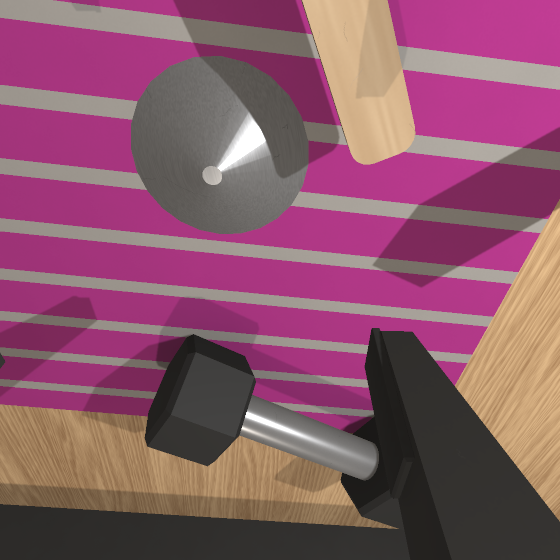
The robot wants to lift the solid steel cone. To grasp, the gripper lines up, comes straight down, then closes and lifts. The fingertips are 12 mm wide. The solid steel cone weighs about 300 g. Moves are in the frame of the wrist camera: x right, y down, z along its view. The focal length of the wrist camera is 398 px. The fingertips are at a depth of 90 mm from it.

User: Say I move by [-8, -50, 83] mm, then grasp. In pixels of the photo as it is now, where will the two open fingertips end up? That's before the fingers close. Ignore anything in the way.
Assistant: [113, 196] and [306, 198]

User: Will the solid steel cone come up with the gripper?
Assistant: No.
